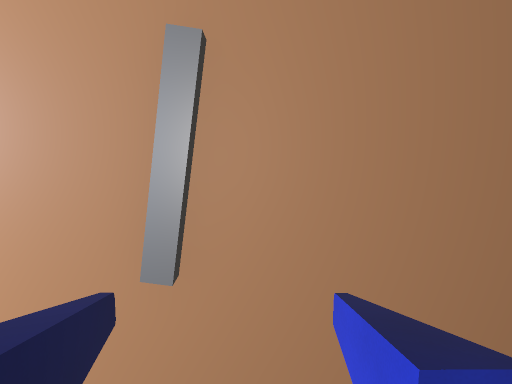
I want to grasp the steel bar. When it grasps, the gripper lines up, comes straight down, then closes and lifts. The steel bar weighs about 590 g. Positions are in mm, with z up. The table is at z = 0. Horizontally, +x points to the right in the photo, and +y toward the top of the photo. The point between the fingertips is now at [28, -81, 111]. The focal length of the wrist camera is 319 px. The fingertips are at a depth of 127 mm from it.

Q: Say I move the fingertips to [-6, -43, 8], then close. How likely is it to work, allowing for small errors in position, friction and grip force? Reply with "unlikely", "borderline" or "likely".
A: likely

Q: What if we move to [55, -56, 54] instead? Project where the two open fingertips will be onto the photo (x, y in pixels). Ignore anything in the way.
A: [204, 216] and [357, 217]

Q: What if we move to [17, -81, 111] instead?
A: [88, 307] and [307, 308]

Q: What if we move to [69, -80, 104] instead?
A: [220, 296] and [425, 297]

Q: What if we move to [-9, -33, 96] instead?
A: [37, 184] and [243, 186]

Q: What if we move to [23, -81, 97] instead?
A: [118, 292] and [315, 292]

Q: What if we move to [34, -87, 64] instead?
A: [163, 275] and [322, 275]

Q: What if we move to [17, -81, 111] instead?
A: [88, 307] and [307, 307]
